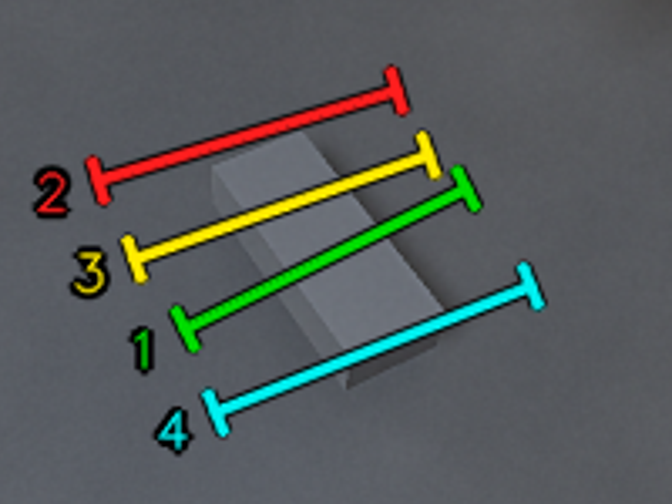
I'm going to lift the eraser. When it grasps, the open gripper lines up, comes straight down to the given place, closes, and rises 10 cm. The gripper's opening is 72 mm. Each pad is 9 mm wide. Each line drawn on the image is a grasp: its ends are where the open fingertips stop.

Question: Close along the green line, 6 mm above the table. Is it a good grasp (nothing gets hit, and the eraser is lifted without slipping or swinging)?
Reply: Yes.
